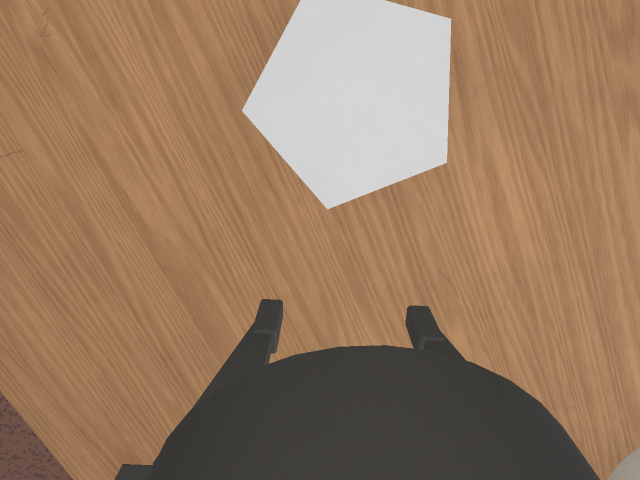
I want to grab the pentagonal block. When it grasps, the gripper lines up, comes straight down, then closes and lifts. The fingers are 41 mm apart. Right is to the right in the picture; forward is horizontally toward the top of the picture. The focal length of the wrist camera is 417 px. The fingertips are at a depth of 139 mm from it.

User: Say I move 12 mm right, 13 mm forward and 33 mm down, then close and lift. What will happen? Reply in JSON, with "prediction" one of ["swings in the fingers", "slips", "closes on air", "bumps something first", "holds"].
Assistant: {"prediction": "closes on air"}

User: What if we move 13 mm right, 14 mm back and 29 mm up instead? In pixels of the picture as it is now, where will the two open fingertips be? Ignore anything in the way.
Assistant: [320, 405] and [466, 412]

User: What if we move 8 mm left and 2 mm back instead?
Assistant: [259, 314] and [382, 319]

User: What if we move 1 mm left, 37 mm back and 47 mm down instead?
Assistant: [292, 329] and [379, 333]

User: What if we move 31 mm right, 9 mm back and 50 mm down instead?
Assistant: [361, 271] and [452, 275]

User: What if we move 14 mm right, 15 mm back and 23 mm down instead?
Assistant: [323, 313] and [426, 317]

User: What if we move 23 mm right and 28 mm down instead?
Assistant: [347, 274] and [451, 279]

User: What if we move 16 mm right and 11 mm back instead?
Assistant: [330, 339] and [450, 344]

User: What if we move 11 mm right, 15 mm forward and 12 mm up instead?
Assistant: [315, 283] and [455, 289]
